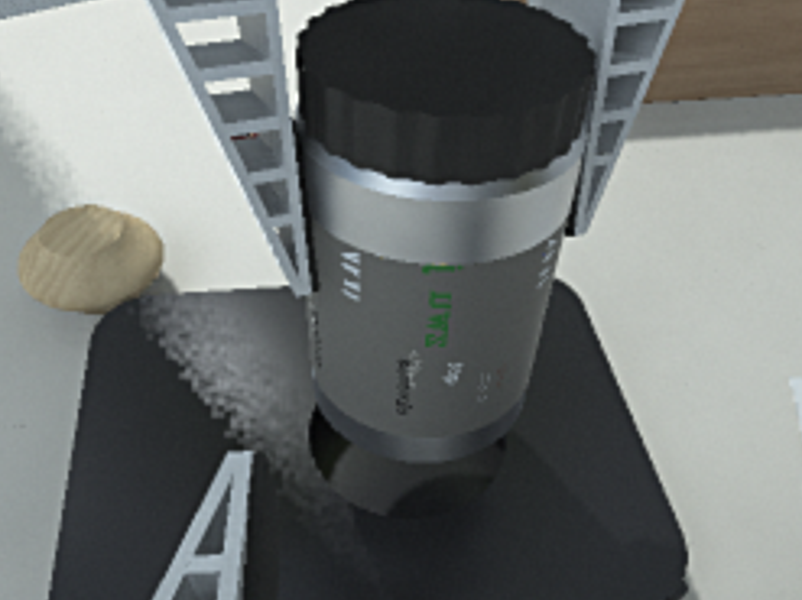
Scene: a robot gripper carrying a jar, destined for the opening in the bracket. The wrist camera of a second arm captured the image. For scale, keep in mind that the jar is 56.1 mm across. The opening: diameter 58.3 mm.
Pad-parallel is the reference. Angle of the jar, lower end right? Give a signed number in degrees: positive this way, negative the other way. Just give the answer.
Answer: -1

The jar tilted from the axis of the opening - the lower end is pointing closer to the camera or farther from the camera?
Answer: closer

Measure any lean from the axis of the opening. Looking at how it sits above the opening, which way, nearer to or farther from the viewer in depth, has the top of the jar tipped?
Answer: Away from the viewer

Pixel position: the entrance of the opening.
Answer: [407, 431]

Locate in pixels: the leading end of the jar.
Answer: [418, 382]

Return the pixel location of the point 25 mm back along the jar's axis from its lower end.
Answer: [424, 312]

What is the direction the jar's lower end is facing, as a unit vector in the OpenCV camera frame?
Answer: [-0.03, 0.67, 0.74]

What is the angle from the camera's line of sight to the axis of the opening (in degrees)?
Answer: 36

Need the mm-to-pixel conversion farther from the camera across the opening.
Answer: 2.7

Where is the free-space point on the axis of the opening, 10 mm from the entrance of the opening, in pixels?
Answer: [409, 410]

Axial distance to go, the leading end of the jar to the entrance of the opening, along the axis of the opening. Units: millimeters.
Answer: 25 mm

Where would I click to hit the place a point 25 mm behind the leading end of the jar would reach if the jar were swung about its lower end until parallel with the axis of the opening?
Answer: [425, 316]

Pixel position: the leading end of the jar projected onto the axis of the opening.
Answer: [412, 376]

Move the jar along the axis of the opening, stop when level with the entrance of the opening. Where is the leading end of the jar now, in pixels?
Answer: [413, 436]
